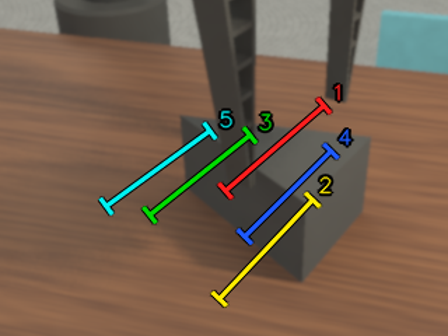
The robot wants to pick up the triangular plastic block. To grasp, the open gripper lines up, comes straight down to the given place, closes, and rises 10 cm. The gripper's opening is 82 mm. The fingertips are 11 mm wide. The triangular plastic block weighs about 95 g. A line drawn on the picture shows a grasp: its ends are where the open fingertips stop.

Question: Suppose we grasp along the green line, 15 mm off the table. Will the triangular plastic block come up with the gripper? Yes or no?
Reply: Yes
